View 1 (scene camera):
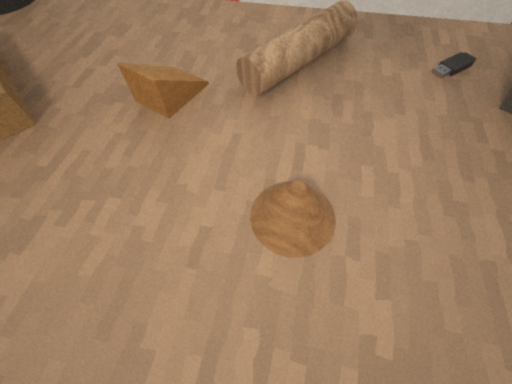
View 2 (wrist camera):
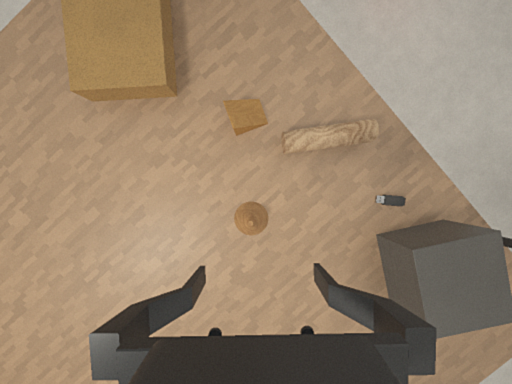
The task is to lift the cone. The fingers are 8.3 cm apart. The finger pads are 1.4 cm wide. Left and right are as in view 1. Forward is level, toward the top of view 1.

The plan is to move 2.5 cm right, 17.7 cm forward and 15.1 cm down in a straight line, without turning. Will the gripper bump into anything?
Yes
